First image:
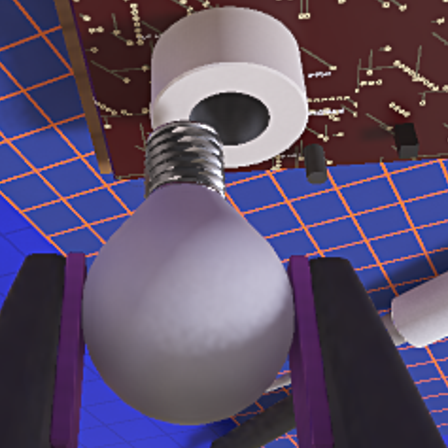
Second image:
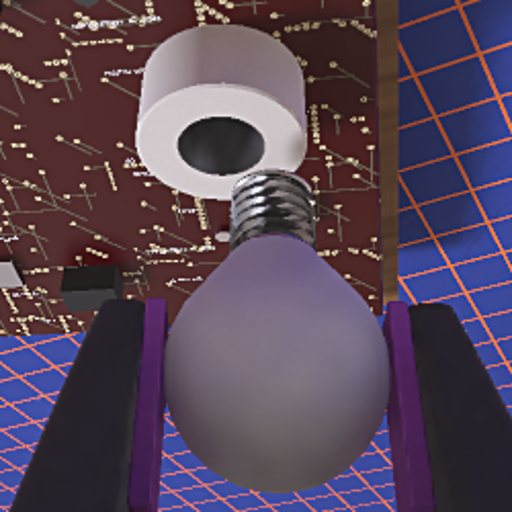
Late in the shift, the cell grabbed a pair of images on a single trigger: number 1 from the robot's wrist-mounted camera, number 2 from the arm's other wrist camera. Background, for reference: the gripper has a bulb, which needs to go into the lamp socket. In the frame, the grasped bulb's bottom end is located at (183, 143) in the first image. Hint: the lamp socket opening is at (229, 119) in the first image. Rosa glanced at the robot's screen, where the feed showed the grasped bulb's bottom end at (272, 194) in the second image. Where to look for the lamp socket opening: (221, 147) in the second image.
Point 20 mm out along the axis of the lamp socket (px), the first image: (236, 224)
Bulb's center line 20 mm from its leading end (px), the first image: (186, 257)
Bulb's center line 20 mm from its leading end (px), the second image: (274, 314)
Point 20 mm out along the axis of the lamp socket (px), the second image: (217, 260)
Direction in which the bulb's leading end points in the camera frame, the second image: [0.02, -0.70, 0.72]
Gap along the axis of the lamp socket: 7 mm
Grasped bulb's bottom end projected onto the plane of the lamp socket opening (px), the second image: (271, 157)
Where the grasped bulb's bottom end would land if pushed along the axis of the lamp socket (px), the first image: (183, 109)
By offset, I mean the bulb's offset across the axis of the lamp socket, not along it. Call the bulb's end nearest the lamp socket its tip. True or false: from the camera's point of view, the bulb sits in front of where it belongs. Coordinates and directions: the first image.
True
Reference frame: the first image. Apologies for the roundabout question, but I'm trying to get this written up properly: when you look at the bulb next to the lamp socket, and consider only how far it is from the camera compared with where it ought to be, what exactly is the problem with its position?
It's too close to the camera
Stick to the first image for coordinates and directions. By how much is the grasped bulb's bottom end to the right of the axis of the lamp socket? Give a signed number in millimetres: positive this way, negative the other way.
-7
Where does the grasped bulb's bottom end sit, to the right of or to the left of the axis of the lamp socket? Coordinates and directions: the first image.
Left
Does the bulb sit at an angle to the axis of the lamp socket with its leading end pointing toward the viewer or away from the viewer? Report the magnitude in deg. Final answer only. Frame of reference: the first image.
1° toward
